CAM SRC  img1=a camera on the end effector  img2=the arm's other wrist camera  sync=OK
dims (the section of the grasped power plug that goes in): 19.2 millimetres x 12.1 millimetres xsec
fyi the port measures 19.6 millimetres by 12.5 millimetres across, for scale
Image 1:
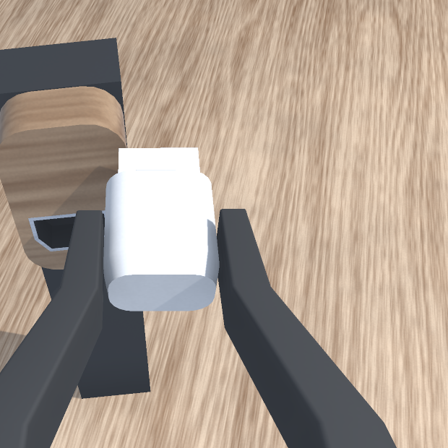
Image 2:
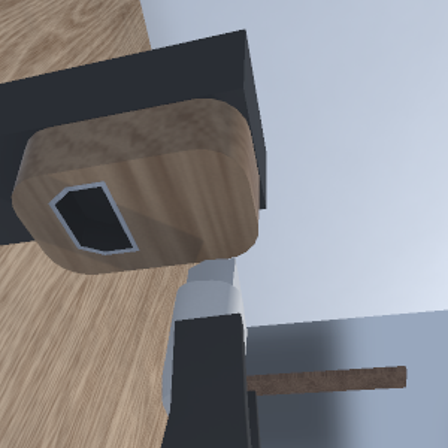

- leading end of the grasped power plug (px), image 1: (157, 165)
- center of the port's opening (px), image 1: (71, 232)
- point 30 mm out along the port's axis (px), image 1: (73, 320)
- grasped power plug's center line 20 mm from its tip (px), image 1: (159, 226)
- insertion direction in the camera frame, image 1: [-0.08, -0.80, 0.60]
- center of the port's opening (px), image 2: (93, 222)
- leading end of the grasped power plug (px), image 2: (216, 285)
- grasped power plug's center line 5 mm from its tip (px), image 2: (214, 300)
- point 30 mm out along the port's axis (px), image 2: (71, 333)
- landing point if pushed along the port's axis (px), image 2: (217, 279)
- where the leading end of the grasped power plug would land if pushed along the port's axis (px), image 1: (156, 159)
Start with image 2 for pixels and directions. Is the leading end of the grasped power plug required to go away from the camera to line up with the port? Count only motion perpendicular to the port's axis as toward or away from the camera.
no
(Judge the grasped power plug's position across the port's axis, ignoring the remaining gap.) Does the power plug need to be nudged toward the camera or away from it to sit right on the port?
Toward it
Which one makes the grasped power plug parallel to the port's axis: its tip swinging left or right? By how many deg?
left, 4°
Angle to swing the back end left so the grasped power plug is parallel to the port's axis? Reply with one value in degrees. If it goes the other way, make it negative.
-4
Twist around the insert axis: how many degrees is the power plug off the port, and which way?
3°, clockwise
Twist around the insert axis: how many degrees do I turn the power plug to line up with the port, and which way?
3°, counterclockwise
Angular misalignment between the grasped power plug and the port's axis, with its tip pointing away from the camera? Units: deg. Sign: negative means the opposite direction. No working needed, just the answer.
4
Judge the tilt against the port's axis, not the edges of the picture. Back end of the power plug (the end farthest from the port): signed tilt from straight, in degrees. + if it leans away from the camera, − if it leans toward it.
-4°
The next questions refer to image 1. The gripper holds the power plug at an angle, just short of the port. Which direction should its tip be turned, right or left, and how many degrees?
Left, 5 degrees
